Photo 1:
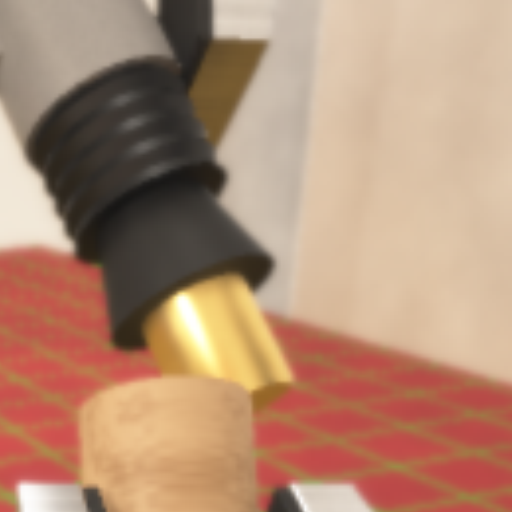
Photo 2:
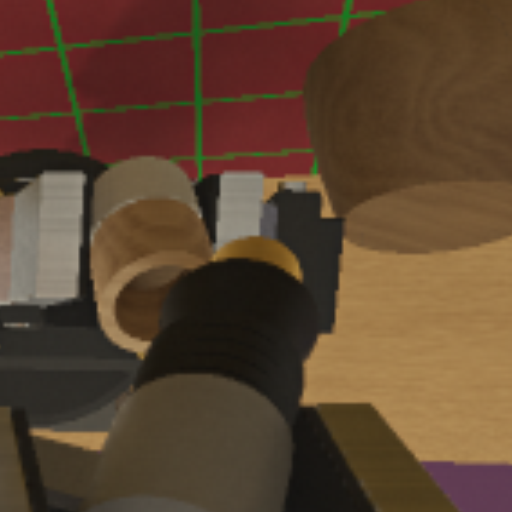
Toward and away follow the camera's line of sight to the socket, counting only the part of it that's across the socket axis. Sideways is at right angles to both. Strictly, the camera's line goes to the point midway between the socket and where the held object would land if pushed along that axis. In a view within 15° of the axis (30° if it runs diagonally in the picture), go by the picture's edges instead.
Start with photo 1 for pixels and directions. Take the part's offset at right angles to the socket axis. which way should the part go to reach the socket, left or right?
left
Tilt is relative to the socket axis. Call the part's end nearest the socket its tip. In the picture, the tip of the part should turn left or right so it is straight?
left
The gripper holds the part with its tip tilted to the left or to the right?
The tip is tilted to the right.
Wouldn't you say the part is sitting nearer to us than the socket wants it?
No
